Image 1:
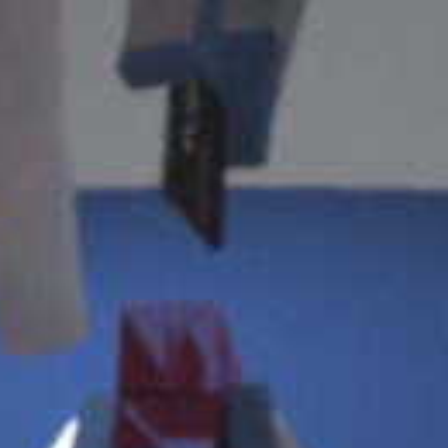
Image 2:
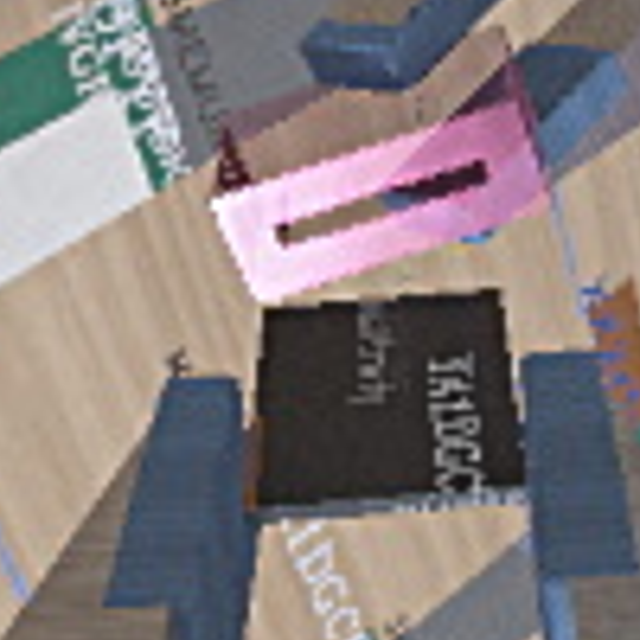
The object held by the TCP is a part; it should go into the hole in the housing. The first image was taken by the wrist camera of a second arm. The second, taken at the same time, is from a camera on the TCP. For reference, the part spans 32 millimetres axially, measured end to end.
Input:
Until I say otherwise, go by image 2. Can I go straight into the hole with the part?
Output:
No. Turn the part 15 degrees anticlockwise, as seen from its tail end. Then guide it straight in.
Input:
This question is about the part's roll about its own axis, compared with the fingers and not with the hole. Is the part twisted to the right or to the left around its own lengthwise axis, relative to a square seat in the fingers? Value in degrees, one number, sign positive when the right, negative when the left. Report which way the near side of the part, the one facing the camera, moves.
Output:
0
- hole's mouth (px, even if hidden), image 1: x=187, y=339
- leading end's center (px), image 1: x=193, y=225
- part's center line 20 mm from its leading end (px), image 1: x=198, y=131
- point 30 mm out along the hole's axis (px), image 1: x=195, y=184
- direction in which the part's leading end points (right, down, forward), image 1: [-0.01, 0.96, -0.27]
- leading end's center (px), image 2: x=382, y=305
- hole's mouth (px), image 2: x=381, y=204
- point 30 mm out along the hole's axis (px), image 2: x=382, y=352
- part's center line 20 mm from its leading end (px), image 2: x=384, y=422
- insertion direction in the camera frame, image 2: [-0.11, -0.52, 0.85]
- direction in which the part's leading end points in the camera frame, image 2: [-0.11, -0.52, 0.85]
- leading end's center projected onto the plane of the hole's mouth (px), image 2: x=381, y=204
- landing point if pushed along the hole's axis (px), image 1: x=187, y=339
